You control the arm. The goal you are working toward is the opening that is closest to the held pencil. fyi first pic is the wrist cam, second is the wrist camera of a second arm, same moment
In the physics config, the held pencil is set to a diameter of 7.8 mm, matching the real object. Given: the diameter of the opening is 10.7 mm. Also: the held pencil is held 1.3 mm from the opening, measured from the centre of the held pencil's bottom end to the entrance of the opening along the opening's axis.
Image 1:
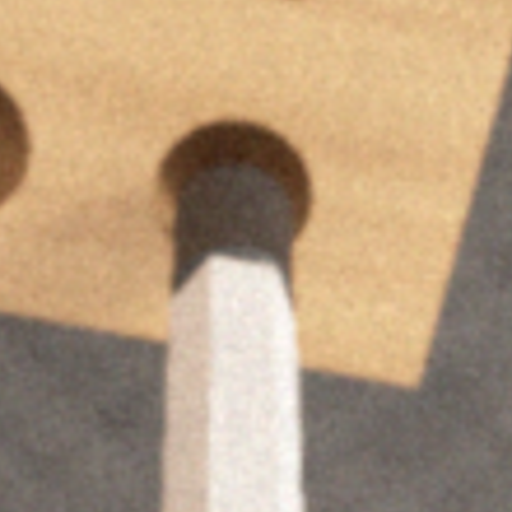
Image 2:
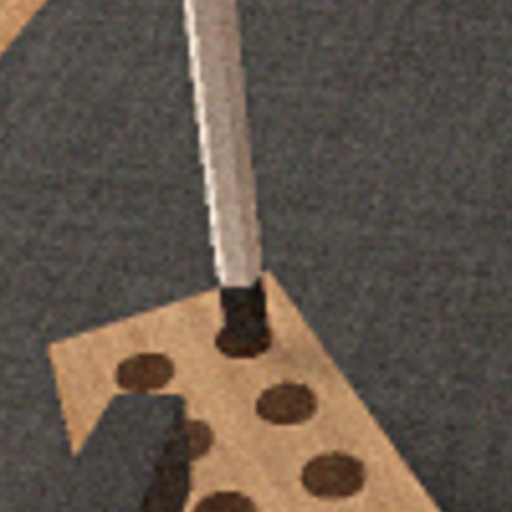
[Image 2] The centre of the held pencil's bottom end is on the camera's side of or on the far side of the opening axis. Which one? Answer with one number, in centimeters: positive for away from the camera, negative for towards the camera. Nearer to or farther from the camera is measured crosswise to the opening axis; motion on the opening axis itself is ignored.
0.02
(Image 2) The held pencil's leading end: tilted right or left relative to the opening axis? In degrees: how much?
0.0 degrees
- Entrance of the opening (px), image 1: [232, 196]
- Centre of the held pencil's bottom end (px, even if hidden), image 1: [232, 213]
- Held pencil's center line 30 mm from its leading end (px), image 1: [232, 464]
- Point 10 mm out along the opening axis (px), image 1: [232, 272]
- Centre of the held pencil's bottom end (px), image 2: [247, 332]
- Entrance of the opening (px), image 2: [245, 338]
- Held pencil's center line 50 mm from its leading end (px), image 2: [218, 84]
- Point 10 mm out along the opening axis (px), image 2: [239, 294]
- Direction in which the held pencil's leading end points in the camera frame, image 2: [0.00, 0.75, 0.66]
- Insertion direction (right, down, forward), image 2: [0.00, 0.75, 0.66]
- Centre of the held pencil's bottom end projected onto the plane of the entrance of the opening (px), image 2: [247, 337]
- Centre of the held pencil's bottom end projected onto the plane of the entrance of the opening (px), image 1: [232, 204]
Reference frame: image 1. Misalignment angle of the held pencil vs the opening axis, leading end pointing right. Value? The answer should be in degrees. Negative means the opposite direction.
0.0
